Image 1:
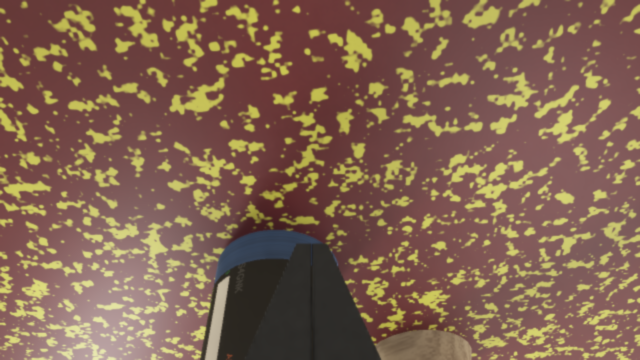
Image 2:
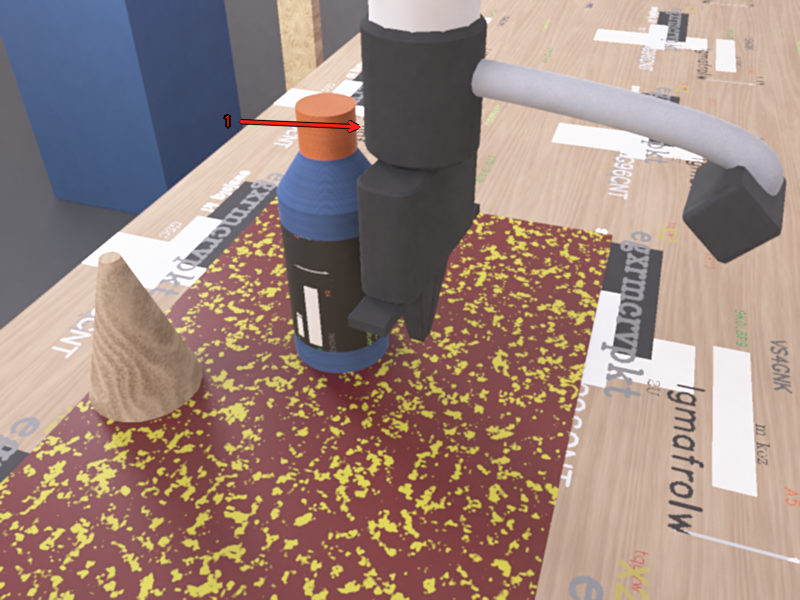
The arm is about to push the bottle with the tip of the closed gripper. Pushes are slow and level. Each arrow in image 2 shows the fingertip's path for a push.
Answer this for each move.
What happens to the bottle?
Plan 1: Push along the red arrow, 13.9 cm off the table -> It starts to tip over.
